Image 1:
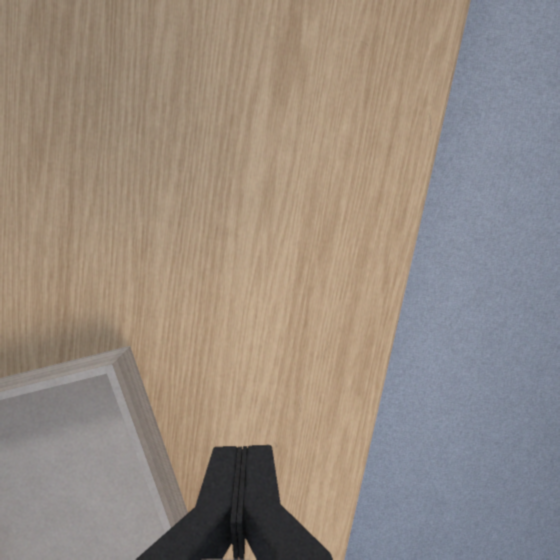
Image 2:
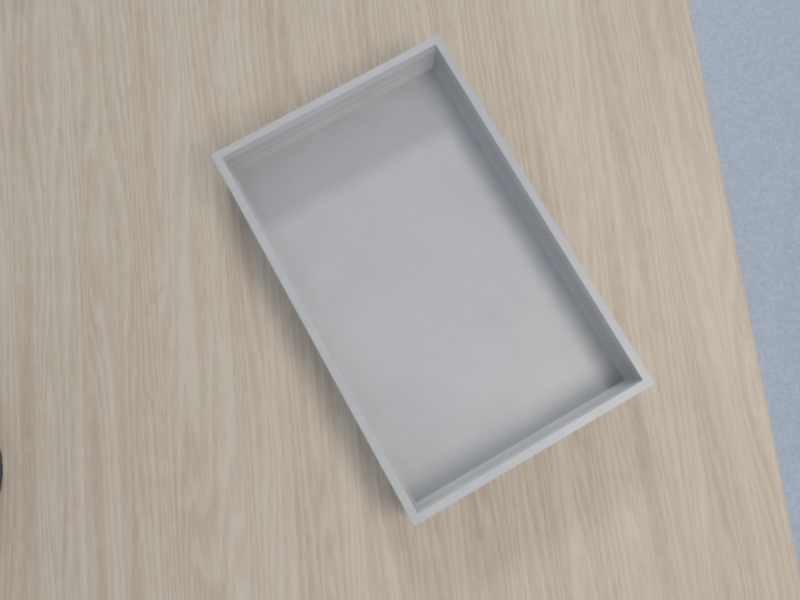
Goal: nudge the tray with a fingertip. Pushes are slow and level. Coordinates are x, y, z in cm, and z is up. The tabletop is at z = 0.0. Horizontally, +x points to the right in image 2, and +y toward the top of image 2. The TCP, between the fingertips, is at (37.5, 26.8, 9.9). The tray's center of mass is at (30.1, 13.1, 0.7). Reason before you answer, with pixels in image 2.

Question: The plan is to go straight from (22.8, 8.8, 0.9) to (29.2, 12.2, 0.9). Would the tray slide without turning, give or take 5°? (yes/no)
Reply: Center of mass: (425, 272)
Path: (278, 355) to (406, 289)
Looking along the push, its line passes 0.4 cm right of the center of mass.
That leaves almost no lever to turn it.
Answer: yes
